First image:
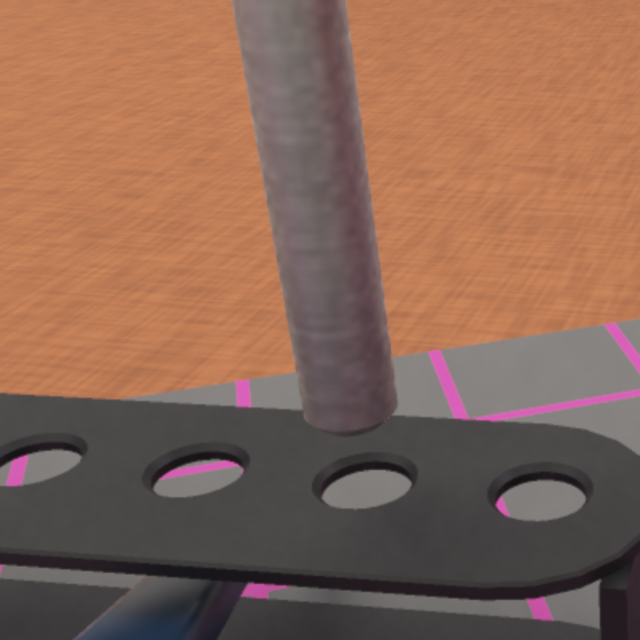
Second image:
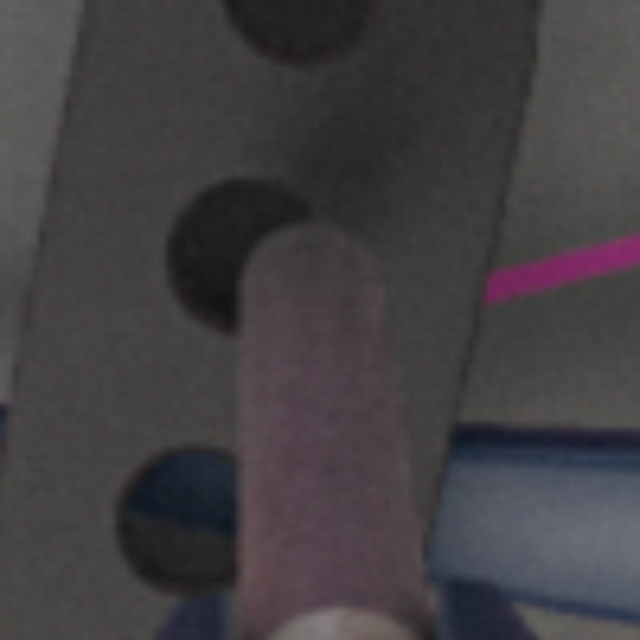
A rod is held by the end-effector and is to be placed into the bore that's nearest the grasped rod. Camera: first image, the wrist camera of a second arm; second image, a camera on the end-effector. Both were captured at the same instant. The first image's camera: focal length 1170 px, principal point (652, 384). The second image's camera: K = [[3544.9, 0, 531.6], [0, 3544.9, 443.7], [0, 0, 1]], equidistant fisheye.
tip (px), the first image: (353, 421)
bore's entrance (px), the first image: (365, 479)
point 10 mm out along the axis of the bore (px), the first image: (354, 406)
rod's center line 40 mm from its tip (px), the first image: (298, 60)
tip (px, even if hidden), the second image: (310, 286)
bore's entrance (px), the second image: (247, 258)
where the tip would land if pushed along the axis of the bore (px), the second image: (308, 250)
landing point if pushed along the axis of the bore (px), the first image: (365, 500)
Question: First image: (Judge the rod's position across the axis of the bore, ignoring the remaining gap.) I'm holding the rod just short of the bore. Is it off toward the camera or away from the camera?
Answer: It's off toward the camera.
